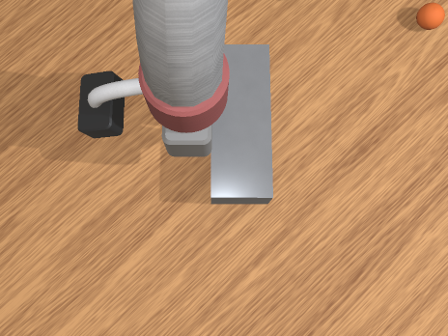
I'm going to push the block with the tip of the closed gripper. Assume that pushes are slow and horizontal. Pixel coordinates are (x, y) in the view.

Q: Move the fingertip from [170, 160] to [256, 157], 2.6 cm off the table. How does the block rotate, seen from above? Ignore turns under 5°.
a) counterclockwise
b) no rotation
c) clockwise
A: a
